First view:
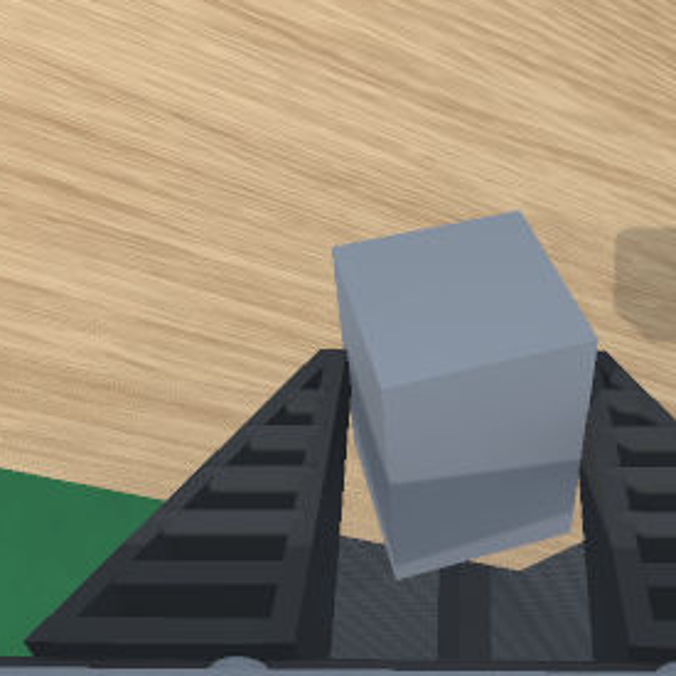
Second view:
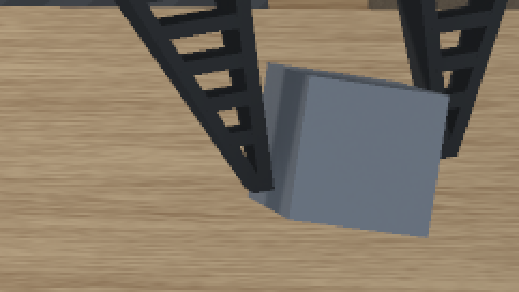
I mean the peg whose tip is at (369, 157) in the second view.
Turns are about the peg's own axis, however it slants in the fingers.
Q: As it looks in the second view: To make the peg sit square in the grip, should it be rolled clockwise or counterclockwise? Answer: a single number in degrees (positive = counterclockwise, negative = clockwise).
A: 18
